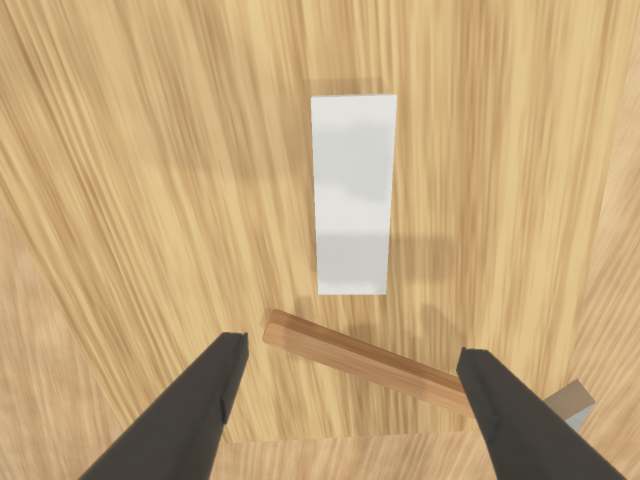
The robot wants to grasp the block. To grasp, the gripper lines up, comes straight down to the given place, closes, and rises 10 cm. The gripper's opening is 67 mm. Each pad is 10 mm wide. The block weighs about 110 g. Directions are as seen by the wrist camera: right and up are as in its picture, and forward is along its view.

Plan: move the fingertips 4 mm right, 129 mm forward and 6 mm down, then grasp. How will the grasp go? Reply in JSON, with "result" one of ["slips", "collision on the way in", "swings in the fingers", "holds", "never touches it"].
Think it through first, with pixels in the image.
Open fingertips: (293, 296) and (390, 303)
Their height above the table: 11 mm
Way in: clear.
Between the pads: nothing. They close 8 mm to the side of it.
Answer: {"result": "never touches it"}

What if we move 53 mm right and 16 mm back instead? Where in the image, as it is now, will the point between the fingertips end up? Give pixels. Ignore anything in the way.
(551, 370)

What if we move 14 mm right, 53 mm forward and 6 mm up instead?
(371, 302)

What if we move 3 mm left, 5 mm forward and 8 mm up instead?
(341, 321)

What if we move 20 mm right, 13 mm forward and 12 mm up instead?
(404, 305)
